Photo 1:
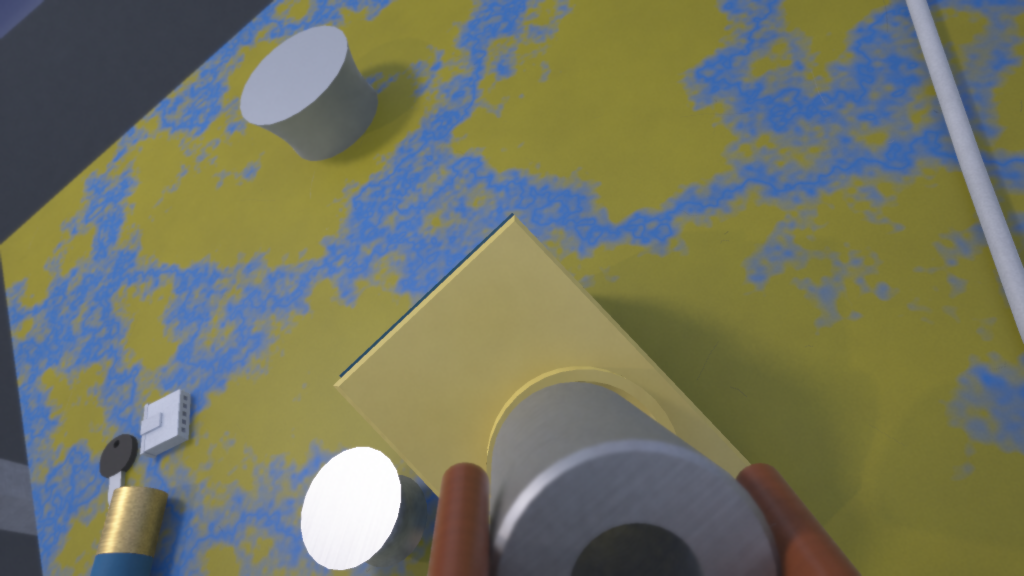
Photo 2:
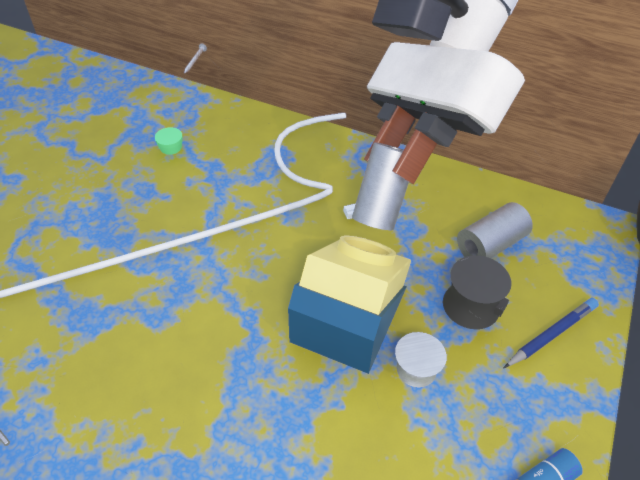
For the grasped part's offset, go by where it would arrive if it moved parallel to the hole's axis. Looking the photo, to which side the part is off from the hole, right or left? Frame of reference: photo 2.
Left
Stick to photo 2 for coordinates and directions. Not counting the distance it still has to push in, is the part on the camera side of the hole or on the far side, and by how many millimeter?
On the camera side, 7.2 mm.
